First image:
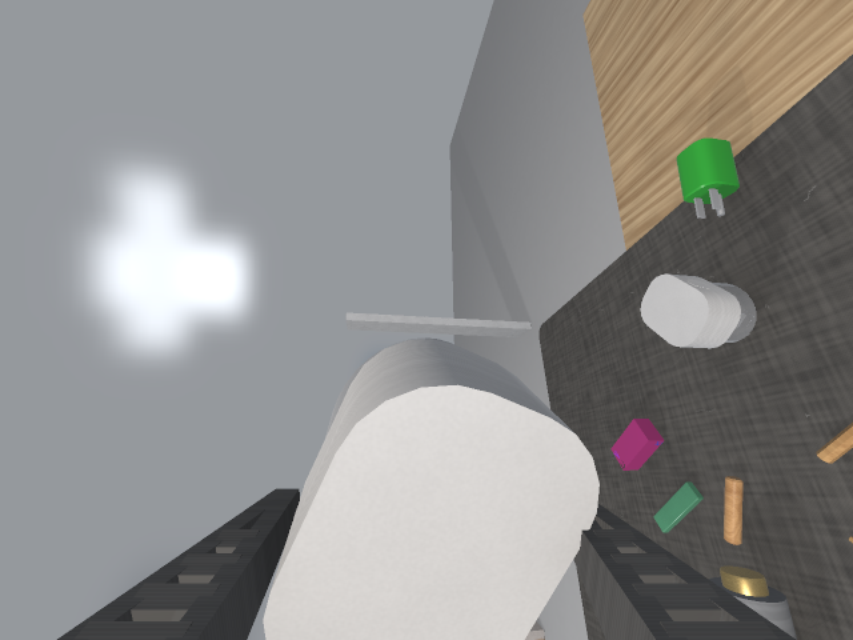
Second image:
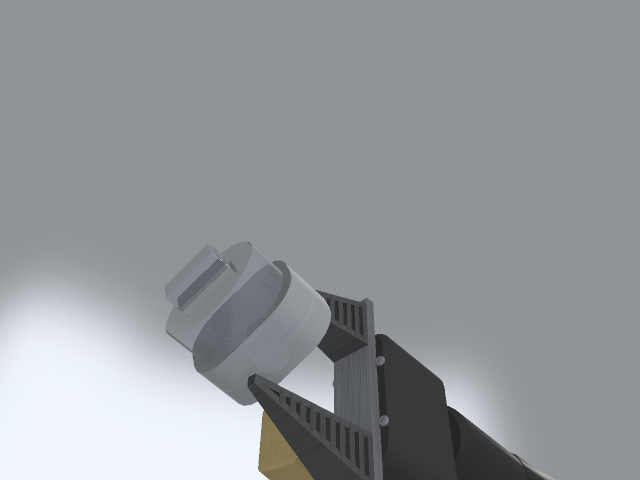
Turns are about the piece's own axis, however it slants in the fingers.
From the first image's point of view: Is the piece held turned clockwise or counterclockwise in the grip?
clockwise
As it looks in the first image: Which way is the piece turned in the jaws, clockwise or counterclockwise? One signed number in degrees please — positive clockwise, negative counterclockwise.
26
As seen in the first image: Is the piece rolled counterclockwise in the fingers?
no
